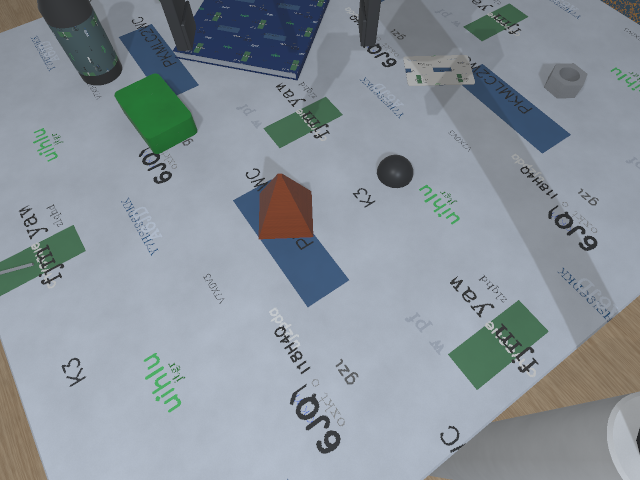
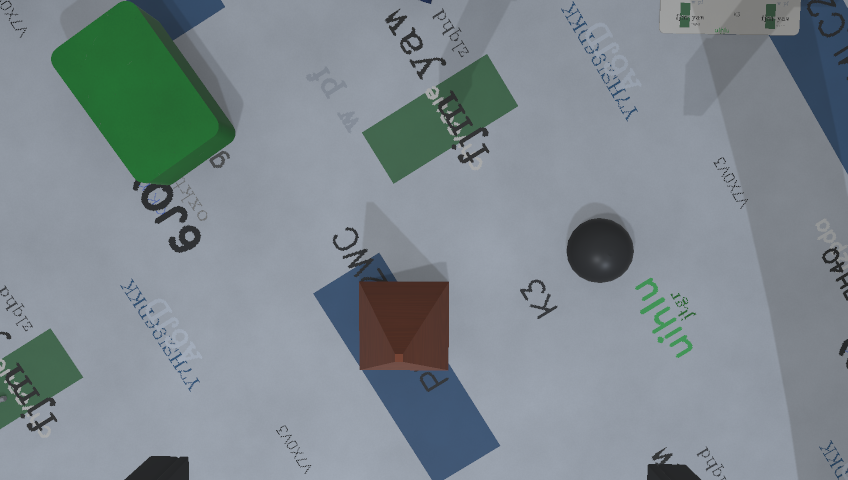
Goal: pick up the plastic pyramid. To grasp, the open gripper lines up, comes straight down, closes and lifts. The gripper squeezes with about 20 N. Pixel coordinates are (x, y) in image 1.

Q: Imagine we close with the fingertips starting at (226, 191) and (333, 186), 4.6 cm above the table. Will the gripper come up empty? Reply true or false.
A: false
